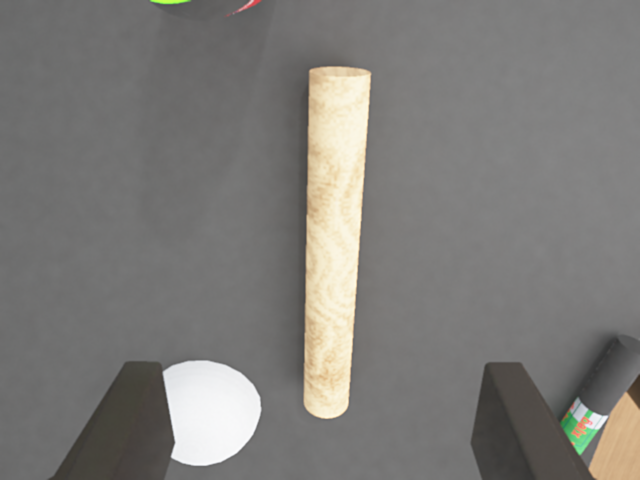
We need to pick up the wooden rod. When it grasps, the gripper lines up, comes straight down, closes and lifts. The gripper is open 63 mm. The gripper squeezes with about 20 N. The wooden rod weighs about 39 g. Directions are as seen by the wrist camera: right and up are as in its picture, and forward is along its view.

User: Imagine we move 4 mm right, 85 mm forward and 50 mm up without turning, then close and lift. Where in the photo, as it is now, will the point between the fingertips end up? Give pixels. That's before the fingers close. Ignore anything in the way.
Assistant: (331, 195)

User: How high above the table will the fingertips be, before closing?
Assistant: 32 mm

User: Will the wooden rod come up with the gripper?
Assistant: No.

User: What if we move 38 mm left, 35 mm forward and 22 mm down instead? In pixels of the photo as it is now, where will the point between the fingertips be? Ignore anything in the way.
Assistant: (184, 444)

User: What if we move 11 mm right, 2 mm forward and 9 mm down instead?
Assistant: (374, 446)
